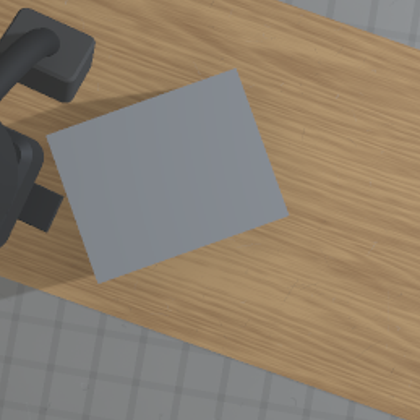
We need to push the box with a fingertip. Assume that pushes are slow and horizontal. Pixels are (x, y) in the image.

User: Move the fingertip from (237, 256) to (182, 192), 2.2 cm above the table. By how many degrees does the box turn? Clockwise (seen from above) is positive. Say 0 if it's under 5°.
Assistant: 0
